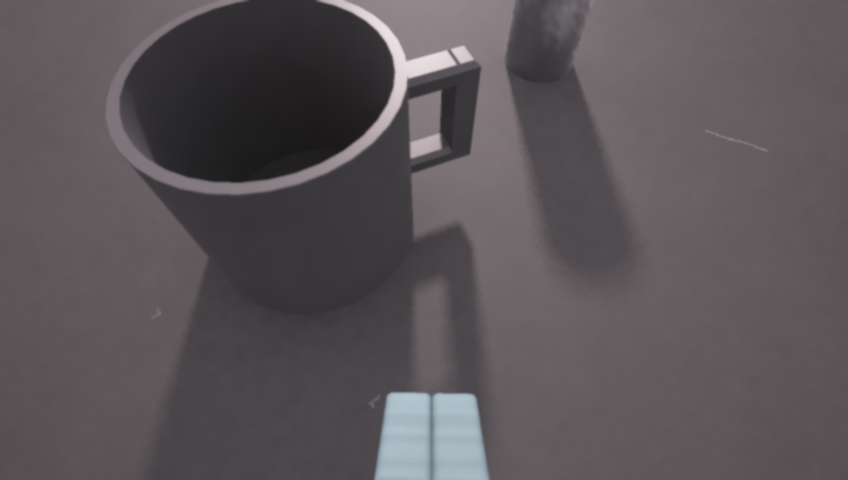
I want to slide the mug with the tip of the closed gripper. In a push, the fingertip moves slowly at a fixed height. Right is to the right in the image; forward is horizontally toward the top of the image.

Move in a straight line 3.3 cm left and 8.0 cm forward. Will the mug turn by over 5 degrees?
No.

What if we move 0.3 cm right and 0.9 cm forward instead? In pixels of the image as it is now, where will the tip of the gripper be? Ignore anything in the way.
[444, 398]

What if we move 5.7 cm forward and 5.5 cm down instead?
[427, 301]

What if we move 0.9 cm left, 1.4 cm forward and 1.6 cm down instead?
[396, 394]

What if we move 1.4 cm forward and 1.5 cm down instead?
[429, 393]

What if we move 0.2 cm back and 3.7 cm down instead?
[428, 468]

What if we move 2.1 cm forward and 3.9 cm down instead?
[428, 387]

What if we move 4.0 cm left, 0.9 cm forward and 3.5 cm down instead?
[293, 427]
